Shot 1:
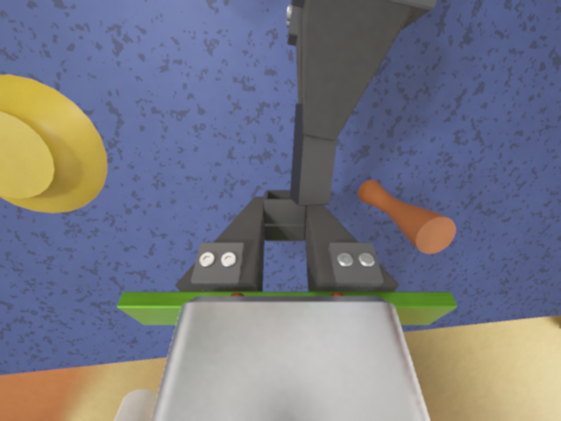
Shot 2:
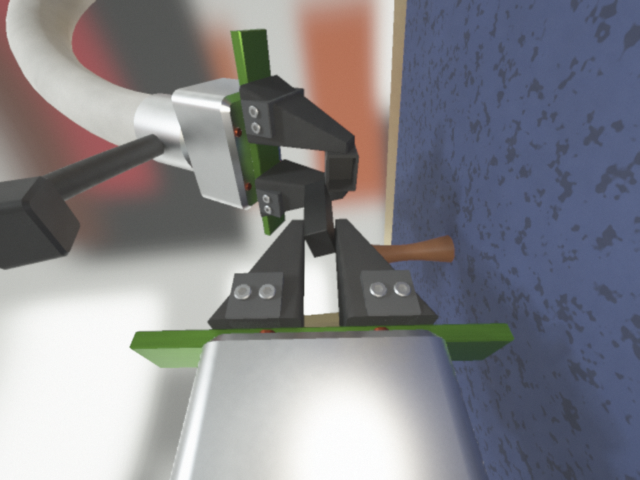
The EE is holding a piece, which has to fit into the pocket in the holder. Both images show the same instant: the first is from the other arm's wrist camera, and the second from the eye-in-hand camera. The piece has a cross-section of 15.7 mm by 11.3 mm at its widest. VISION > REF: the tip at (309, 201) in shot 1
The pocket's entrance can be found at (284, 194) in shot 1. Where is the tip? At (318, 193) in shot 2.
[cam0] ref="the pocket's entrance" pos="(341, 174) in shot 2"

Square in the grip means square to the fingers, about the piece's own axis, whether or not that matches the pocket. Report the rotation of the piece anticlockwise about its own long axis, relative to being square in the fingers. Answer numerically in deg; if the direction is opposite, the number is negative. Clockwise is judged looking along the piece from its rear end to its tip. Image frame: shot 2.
18
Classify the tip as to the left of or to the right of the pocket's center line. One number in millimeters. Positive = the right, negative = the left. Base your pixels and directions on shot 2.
-14.1
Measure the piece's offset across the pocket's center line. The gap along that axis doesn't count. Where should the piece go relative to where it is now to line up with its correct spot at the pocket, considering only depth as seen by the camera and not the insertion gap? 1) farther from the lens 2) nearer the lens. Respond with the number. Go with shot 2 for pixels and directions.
2
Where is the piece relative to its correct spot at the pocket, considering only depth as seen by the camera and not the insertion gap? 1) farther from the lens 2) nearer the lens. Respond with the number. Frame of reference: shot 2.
1
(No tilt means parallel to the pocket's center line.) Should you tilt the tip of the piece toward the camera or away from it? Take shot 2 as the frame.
away
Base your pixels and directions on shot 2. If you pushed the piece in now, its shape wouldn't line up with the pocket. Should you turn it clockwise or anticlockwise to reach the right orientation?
Turn it clockwise.
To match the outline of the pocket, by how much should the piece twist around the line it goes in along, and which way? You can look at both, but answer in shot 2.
Clockwise, 18°.
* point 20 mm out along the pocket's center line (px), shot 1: (285, 156)
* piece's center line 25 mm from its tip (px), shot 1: (313, 148)
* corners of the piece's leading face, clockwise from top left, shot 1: (289, 198), (318, 196), (329, 204), (298, 206)
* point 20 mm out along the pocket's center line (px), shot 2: (345, 192)
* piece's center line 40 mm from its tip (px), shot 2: (320, 240)
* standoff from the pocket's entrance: 0.8 mm
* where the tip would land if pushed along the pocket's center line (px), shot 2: (318, 192)
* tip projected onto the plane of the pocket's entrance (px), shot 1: (308, 202)
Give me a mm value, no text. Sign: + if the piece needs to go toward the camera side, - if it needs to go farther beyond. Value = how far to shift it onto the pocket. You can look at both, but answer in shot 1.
-12.1
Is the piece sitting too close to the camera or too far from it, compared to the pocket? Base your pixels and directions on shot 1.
Too close
